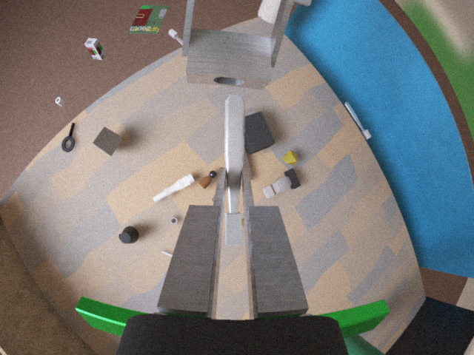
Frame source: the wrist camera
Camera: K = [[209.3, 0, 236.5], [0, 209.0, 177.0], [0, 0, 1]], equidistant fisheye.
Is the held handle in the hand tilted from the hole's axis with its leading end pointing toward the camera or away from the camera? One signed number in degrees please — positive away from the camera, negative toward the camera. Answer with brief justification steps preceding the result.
If it were straight, the held handle would be seen about 70° from end-on
It's seen about 72° from end-on
Its tail end leans 72 - 70 = 2° away from the camera, so its leading end points toward the camera
So: -2
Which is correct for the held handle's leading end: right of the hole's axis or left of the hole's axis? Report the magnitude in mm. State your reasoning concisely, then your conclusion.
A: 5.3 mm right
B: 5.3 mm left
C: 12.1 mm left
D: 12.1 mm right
Leading end at [235, 95], hole at [228, 81]
Gap along the axis ≈ 8.8 mm
Pushed straight in, it lands at [235, 84]
Its miss has a component of 7.3 px right
Scale that way ≈ 1.39 px/mm
Offset = 7.3 / 1.39 = 5.3 mm
So: A
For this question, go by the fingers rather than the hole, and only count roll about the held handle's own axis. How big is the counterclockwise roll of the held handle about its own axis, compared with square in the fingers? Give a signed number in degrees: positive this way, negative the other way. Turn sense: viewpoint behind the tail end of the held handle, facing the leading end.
-10
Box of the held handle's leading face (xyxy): [229, 94, 241, 96]
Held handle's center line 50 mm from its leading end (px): [234, 163]
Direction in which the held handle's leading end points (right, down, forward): [0.01, -1.00, -0.08]
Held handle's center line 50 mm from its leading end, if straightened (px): [232, 163]
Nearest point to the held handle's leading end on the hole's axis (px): [228, 92]
